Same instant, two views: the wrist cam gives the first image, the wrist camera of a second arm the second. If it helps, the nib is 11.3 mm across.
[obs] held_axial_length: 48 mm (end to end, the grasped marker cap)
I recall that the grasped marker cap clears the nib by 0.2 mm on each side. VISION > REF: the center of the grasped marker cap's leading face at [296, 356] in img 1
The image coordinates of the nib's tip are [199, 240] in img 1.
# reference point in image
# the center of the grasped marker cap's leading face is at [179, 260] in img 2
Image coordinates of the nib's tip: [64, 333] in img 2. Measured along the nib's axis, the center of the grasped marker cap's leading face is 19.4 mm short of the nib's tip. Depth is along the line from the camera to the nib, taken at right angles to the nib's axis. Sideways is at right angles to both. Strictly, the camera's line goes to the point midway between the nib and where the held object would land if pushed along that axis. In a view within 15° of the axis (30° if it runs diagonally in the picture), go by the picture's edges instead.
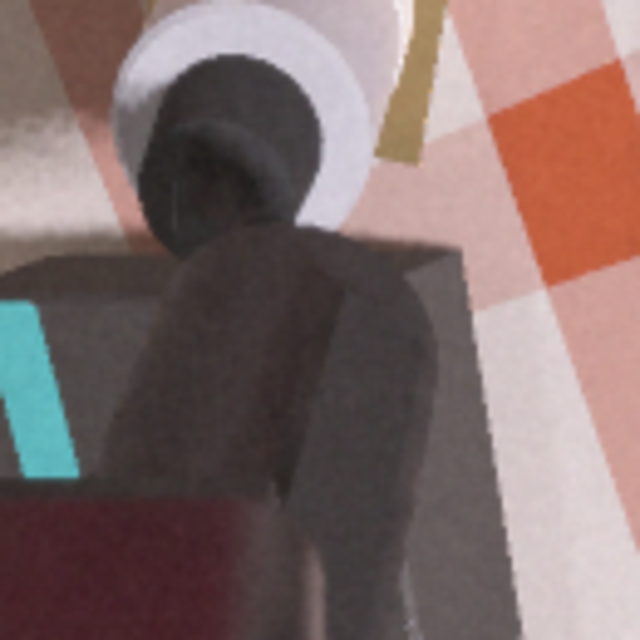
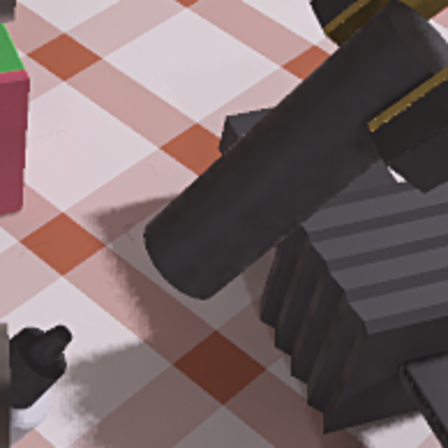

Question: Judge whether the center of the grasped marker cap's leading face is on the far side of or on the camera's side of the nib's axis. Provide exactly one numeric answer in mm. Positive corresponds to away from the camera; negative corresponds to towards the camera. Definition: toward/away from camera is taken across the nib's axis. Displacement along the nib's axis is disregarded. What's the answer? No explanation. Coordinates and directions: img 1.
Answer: -6

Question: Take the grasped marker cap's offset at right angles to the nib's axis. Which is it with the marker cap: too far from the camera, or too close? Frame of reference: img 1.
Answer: Too close to the camera, 6 mm.
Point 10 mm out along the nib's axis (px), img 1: [167, 318]
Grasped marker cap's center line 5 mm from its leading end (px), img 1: [282, 405]
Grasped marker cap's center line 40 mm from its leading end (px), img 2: [380, 86]
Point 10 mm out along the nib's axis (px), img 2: [103, 298]
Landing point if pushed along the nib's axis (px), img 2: [101, 327]
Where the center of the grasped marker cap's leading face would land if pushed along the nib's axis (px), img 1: [344, 196]
